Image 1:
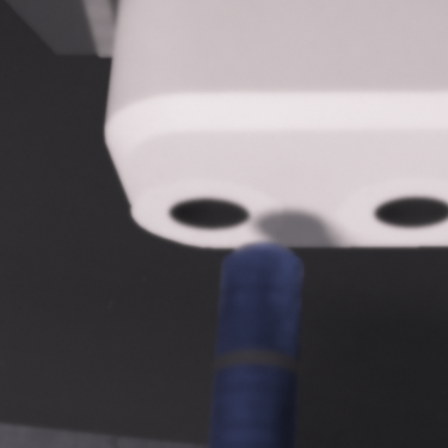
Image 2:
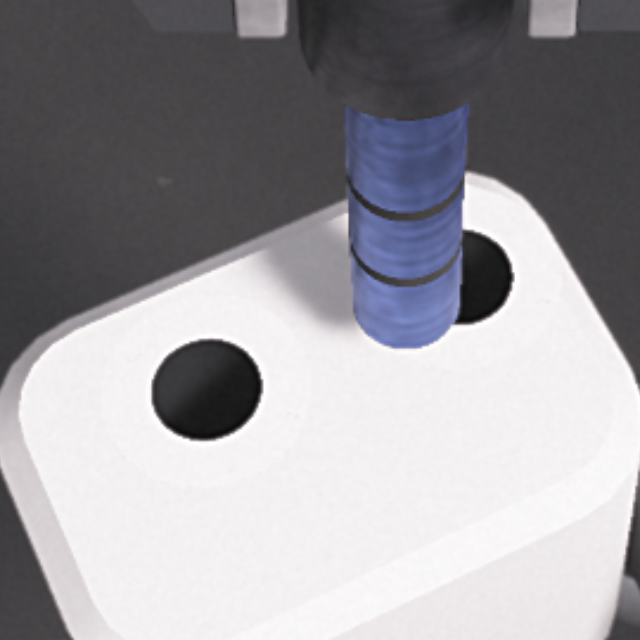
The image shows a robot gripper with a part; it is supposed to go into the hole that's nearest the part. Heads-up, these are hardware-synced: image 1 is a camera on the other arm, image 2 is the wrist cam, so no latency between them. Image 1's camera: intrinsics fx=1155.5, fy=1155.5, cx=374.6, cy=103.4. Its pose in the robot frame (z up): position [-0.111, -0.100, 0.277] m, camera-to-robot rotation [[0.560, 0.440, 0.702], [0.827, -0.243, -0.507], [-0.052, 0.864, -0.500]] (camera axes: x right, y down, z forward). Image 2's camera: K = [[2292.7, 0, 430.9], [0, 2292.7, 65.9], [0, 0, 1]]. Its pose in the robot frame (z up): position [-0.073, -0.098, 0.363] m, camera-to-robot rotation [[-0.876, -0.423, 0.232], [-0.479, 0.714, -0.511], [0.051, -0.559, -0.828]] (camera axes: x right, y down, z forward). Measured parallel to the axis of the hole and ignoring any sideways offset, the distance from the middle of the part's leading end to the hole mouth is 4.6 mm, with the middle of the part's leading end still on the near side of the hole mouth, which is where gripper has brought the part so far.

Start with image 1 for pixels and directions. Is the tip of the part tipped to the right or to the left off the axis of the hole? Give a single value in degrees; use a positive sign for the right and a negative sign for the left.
1

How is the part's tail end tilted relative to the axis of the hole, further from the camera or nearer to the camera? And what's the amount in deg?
0°

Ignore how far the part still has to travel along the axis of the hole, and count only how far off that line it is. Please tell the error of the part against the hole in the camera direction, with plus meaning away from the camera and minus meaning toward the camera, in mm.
-3 mm

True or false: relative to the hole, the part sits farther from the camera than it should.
False
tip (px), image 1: (263, 252)
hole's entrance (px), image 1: (209, 214)
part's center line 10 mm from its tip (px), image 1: (256, 376)
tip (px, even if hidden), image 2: (406, 308)
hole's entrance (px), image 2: (459, 277)
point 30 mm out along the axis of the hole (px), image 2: (456, 6)
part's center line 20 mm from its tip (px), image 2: (405, 135)
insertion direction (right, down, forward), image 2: [0.02, 0.54, 0.84]
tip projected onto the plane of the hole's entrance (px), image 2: (407, 342)
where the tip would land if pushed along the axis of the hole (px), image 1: (265, 200)

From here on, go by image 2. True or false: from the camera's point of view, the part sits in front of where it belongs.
True

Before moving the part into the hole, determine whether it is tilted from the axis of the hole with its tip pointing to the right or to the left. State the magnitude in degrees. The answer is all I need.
1° left

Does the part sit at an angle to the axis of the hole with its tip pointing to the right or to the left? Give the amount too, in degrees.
1° left
